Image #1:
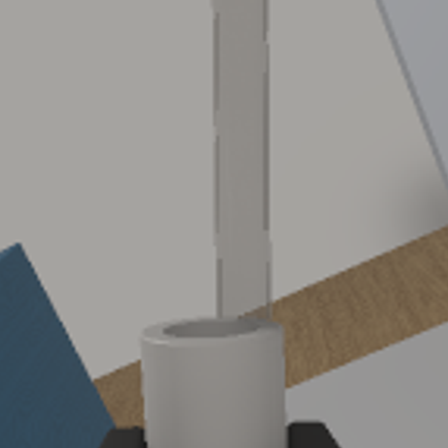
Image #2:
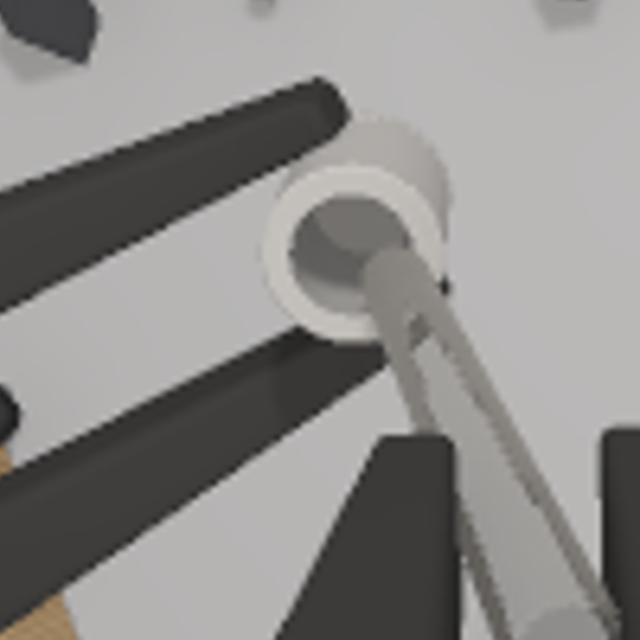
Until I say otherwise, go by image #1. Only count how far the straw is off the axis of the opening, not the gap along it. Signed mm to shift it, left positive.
5 mm

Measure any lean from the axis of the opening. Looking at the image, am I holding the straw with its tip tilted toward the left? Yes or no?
Yes

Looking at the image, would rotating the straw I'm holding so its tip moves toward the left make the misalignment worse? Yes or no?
Yes

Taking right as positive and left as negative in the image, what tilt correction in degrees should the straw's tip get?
2°

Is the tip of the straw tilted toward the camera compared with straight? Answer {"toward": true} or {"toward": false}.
{"toward": true}

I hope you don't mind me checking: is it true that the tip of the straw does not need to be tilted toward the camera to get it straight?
Yes

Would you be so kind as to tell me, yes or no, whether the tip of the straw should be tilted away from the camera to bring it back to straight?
Yes

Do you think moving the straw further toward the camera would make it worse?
No
